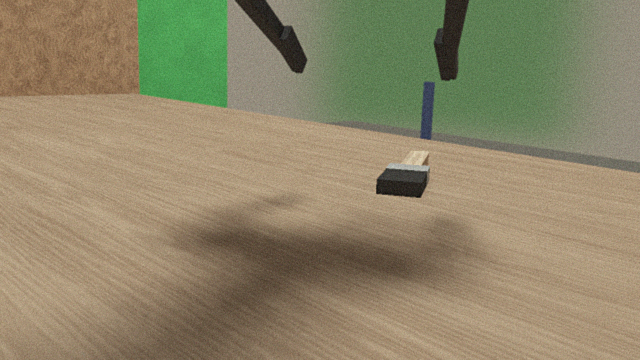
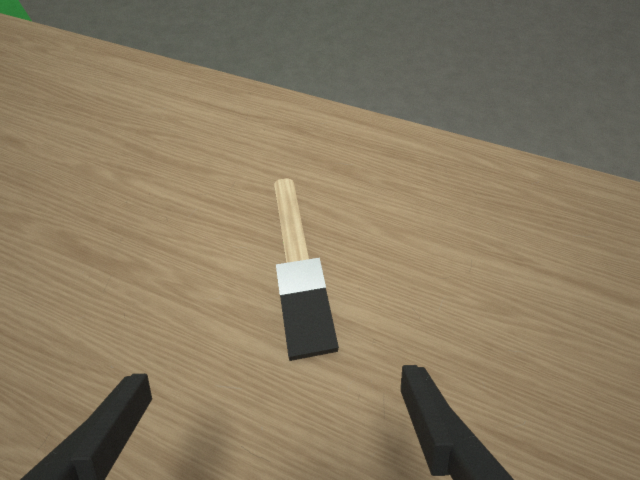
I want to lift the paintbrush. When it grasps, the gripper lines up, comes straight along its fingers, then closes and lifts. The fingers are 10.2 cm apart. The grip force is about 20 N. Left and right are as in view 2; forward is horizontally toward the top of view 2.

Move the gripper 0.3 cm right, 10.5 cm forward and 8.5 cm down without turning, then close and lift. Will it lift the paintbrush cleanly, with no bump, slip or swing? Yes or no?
Yes

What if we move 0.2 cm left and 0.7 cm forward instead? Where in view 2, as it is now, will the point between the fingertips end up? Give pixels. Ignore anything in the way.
(273, 365)

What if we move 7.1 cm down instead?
(288, 403)

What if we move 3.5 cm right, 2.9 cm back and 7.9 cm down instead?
(348, 461)

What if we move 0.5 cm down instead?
(278, 384)
